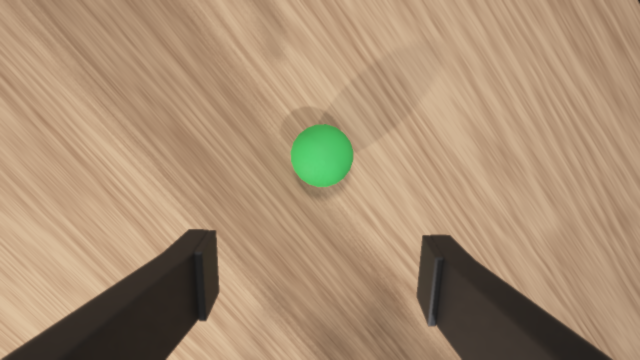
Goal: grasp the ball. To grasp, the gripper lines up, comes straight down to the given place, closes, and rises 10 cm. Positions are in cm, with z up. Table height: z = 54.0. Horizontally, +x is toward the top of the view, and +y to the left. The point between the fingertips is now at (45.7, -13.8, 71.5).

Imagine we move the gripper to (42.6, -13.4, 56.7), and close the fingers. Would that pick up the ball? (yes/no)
no

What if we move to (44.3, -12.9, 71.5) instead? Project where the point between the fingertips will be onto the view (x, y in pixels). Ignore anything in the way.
(290, 302)

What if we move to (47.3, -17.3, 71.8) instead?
(442, 218)

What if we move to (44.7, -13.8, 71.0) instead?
(318, 282)

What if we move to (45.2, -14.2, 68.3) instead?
(331, 235)
